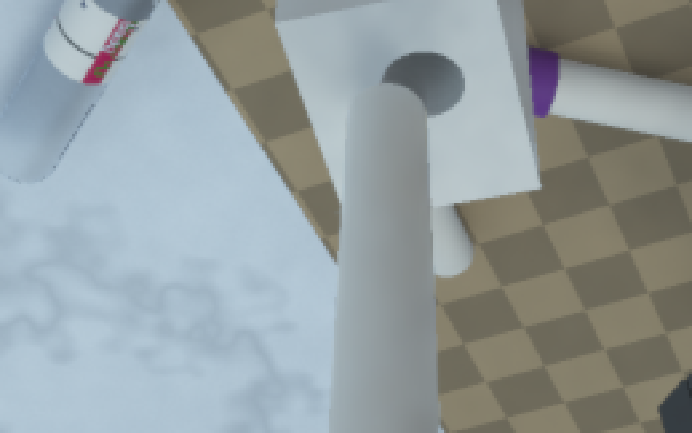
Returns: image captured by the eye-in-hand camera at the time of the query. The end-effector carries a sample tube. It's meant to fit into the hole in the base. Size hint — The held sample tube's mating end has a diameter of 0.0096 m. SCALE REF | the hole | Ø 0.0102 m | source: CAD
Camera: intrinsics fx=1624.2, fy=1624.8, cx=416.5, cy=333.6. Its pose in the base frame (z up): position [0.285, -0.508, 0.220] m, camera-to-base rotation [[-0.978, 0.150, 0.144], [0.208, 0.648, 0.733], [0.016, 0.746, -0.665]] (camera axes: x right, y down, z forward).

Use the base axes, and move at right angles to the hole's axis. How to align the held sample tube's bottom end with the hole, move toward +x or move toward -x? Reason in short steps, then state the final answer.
Move to the right ≈ 4.4 mm, along [-0.98, 0.20, 0.00]
Move away from the viewer ≈ 0.9 mm, along [0.20, 0.98, 0.00]
x: 4.4 × -0.98 + 0.9 × 0.2 = -4.1 mm
Answer: -x

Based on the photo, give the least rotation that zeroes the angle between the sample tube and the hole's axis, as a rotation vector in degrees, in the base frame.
[-15, 3, 0]

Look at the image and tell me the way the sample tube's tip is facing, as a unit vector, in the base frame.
[0.05, 0.27, -0.96]

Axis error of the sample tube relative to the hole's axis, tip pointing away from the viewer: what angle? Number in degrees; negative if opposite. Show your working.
If it were straight, the sample tube would be seen about 41° from end-on
It's seen about 25° from end-on
Its rear end leans 41 - 25 = 16° toward the viewer, so its tip points away from the viewer
Answer: 16

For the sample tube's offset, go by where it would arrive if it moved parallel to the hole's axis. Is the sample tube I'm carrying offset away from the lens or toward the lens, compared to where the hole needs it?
It's offset toward the lens.

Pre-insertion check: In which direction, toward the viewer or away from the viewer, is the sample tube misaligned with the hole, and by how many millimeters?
Toward the viewer, 0.9 mm
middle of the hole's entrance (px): (423, 85)
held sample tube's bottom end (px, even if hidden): (387, 117)
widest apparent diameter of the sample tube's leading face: 73 px
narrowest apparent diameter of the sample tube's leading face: 66 px
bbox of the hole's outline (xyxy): [381, 51, 464, 117]
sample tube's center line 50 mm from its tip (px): (384, 348)
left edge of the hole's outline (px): (381, 85)
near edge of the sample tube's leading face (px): (386, 83)
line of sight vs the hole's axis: 40°
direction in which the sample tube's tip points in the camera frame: [-0.01, -0.54, 0.84]

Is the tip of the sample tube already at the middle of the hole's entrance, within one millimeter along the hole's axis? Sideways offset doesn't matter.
no
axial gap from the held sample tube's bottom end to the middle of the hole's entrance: 6.9 mm
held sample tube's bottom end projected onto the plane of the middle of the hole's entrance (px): (386, 79)
